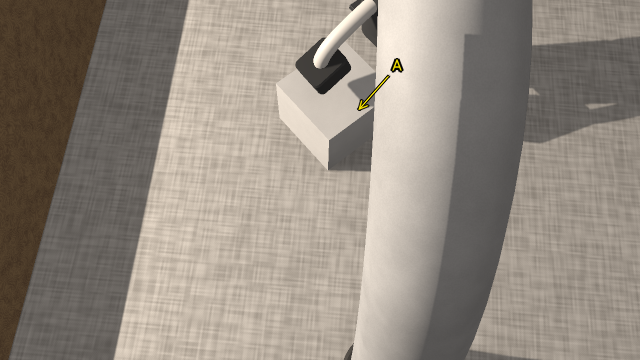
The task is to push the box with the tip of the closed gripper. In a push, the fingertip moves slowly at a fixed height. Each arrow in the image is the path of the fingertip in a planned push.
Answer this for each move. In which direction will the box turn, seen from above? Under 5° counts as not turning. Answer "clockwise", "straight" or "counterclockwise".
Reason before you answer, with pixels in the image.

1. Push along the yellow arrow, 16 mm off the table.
Center of mass: (334, 105)
Path: (388, 76) to (359, 109)
Looking along the push, its line passes 17 mm left of the center of mass.
Pushing on the left turns it clockwise.
Answer: clockwise
